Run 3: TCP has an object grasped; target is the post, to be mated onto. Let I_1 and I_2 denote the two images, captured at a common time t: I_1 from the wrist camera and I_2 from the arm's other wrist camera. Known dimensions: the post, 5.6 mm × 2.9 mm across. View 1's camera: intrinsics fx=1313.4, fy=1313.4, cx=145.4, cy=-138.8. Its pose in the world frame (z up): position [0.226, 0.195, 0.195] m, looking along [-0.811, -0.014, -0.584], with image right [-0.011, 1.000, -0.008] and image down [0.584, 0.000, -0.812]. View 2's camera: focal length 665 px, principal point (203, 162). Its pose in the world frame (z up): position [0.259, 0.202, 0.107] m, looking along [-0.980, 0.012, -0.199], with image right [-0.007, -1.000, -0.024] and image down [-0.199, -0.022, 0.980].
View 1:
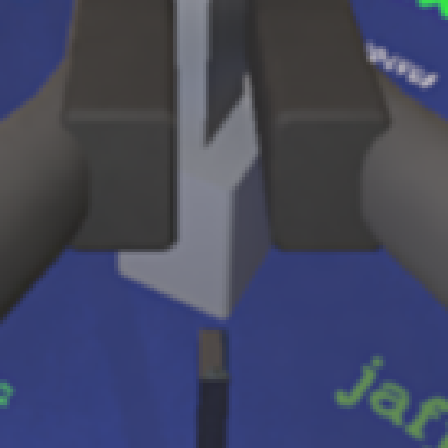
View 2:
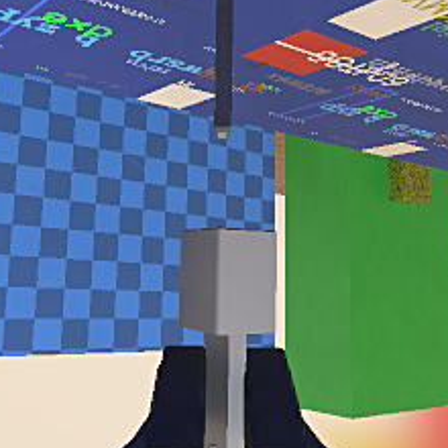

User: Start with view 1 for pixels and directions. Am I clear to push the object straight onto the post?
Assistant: Not yet. Swing the object's rear end 3° towards the camera, pivoting on its leading end. Roll it 28° counterclockwise, as seen from its rear end. Move the object 0.1 cm right. Then slide it straight on.
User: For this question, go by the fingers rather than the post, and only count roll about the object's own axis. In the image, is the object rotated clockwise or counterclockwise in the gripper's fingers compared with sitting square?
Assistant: clockwise
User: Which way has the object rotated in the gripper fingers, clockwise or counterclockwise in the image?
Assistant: Clockwise
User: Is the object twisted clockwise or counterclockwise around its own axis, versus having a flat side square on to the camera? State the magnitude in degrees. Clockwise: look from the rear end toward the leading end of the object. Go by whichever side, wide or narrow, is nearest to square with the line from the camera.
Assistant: Clockwise, 26°
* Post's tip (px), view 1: (214, 348)
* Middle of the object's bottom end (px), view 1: (205, 244)
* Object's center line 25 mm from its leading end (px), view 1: (211, 34)
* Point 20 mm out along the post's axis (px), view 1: (219, 217)
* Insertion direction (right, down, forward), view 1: [0.01, 0.81, 0.58]
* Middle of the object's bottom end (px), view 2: (227, 230)
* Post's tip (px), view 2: (222, 135)
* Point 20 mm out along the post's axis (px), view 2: (220, 252)
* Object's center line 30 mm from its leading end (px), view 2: (223, 418)
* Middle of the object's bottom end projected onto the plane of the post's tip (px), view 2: (229, 135)
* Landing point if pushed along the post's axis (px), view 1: (202, 349)
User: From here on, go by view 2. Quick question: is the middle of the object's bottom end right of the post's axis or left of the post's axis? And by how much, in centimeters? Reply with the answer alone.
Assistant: Right, 0.1 cm
